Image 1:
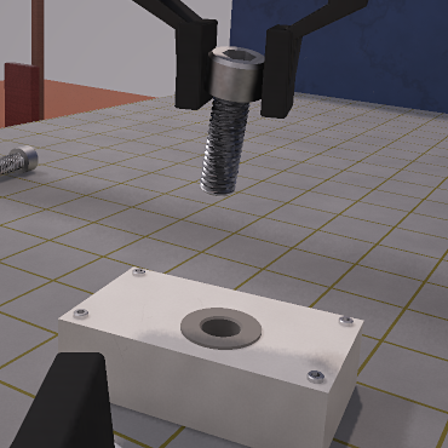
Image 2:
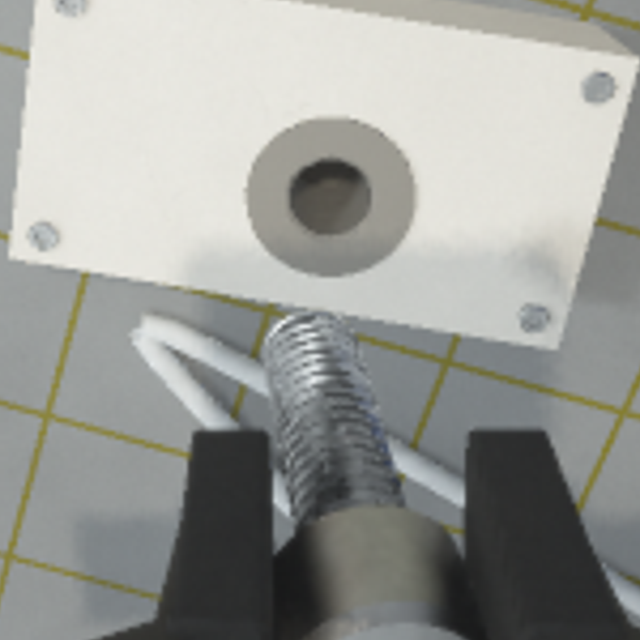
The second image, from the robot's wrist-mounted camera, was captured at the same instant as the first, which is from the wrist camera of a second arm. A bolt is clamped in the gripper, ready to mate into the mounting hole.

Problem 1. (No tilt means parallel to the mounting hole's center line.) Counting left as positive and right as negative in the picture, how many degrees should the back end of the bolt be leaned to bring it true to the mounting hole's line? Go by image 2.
7°
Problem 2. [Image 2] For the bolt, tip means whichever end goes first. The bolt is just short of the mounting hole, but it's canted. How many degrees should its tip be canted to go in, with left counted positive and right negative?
-7°
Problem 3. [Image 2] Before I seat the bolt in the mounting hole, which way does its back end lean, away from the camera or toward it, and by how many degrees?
Away from the camera, by 11 degrees.
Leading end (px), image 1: (217, 188)
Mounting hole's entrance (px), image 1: (221, 326)
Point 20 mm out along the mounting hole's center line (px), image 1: (224, 272)
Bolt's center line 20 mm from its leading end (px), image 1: (226, 133)
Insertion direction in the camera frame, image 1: [-0.06, 0.97, 0.25]
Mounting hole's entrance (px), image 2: (330, 199)
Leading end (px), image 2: (309, 345)
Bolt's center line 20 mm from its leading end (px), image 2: (337, 465)
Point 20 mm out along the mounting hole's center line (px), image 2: (336, 249)
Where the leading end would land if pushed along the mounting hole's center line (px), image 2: (303, 199)
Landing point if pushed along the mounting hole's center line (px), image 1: (208, 324)
